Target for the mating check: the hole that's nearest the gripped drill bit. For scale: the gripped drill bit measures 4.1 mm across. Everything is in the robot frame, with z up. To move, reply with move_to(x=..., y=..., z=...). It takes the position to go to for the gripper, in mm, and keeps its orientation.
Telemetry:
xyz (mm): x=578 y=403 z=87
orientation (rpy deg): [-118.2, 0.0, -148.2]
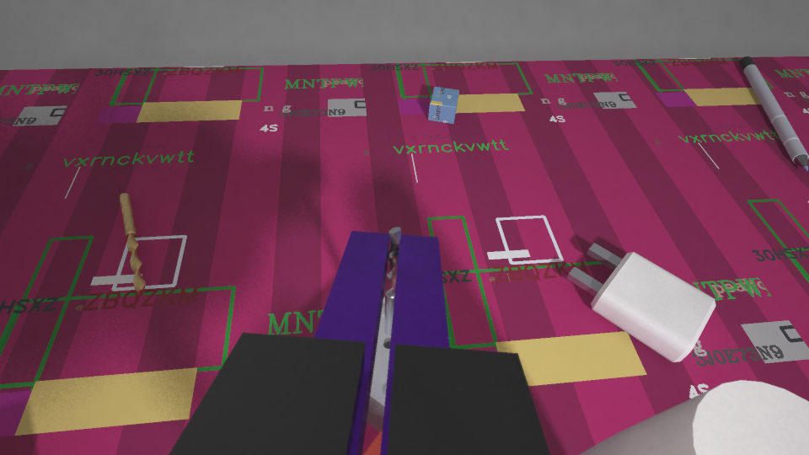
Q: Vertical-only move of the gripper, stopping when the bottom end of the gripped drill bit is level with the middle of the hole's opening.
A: move_to(x=578, y=403, z=78)
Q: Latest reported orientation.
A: [-118.2, 0.0, -148.2]
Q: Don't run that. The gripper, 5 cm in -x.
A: move_to(x=528, y=403, z=87)
